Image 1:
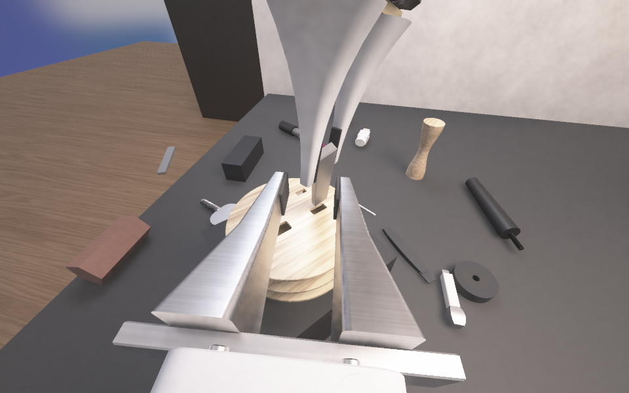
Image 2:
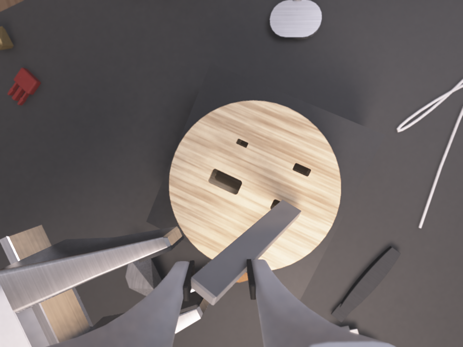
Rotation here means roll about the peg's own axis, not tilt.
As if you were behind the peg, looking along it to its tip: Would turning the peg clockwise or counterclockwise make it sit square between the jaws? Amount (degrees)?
19.0° counterclockwise

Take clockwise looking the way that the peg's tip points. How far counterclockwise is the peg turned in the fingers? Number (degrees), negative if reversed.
-19.0

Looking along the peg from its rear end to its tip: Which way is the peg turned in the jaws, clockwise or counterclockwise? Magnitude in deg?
19.0° clockwise
